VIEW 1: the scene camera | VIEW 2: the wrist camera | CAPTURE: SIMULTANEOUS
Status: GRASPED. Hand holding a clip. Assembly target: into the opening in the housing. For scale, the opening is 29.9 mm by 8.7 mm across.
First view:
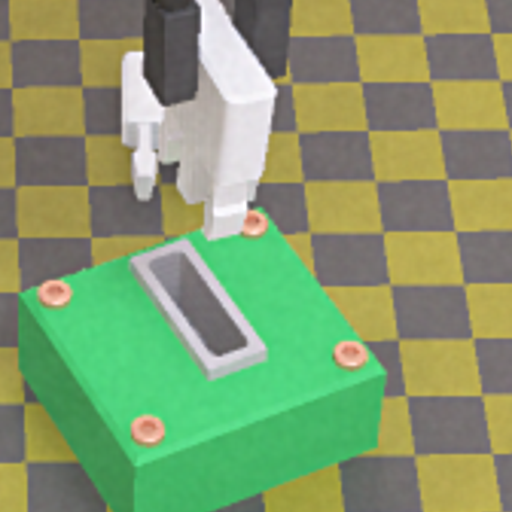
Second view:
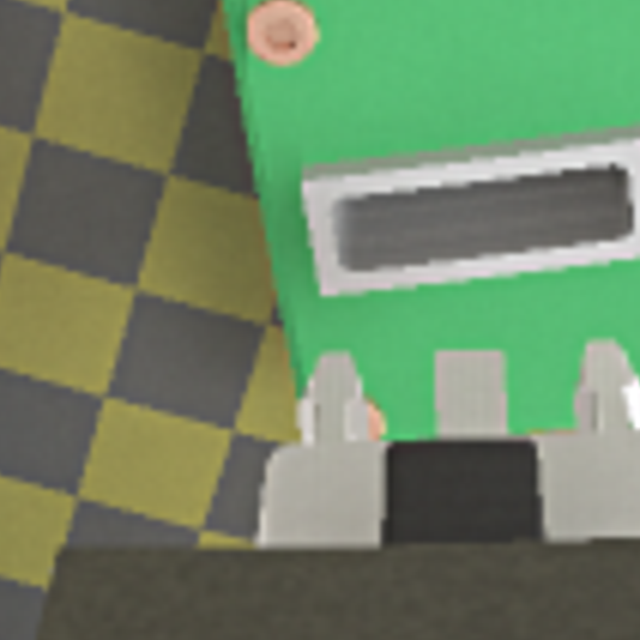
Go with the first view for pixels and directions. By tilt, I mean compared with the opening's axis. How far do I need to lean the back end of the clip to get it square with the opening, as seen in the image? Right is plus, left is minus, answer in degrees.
-3°

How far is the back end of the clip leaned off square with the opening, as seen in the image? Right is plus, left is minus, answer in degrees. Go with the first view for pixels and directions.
3°
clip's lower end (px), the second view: [470, 384]
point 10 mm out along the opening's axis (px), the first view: [199, 269]
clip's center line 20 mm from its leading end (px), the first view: [209, 118]
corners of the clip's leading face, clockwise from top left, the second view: [319, 353], [618, 339], [619, 413], [324, 426]
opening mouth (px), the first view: [197, 303]
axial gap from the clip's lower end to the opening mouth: 2.97 cm
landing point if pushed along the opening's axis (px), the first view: [192, 296]

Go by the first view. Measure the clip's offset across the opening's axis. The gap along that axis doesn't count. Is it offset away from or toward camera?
Away
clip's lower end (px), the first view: [199, 193]

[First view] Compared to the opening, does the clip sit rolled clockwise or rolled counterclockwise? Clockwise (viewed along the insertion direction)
clockwise
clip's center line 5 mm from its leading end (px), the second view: [471, 413]
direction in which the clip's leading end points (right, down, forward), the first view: [-0.07, 0.72, 0.69]
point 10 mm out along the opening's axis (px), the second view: [486, 269]
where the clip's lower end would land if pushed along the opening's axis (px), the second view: [461, 221]

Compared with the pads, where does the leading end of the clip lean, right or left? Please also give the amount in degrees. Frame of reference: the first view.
4° left

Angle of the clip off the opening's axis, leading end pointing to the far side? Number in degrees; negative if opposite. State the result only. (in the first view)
-2

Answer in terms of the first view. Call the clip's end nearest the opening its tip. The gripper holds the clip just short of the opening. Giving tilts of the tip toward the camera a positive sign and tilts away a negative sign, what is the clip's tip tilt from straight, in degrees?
+2°
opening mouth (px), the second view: [482, 219]

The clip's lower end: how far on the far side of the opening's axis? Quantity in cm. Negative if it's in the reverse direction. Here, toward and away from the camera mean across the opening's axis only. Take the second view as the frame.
0.01
